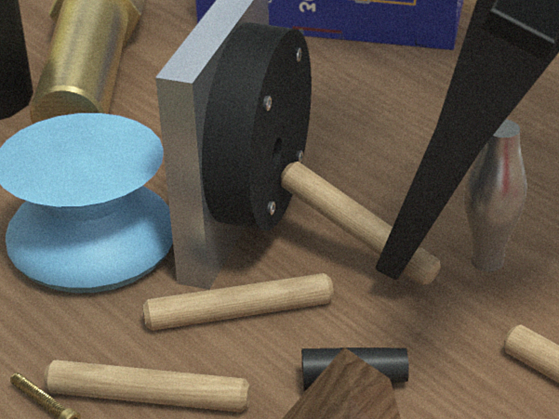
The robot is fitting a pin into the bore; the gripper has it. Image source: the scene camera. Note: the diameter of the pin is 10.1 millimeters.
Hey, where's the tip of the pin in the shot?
x=286, y=171
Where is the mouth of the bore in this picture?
x=277, y=152
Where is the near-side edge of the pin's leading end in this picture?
x=283, y=170
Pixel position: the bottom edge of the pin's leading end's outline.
x=281, y=179
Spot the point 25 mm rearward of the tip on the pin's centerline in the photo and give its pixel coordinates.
x=345, y=213
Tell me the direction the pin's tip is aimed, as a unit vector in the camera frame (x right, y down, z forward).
[-0.80, -0.58, 0.15]
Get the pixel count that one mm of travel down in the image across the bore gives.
3.1
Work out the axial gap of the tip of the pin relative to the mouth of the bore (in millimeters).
1.5 mm
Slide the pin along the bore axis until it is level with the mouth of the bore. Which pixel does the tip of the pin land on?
x=281, y=170
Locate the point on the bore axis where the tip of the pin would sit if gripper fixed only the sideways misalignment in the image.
x=281, y=153
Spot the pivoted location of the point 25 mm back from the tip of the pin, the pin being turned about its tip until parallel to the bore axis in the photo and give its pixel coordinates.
x=357, y=183
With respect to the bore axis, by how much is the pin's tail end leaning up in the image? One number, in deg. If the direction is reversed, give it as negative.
-24
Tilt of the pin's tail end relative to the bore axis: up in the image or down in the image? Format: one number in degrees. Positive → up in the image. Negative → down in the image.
-24
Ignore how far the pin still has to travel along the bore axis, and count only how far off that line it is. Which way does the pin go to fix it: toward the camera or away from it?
Toward the camera, 9.4 mm.
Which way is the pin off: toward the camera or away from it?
Away from the camera, 9.4 mm.
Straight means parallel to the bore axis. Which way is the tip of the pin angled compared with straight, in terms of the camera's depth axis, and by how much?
Away from the camera, 2°
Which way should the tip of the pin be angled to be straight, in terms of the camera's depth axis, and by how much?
Toward the camera, 2°
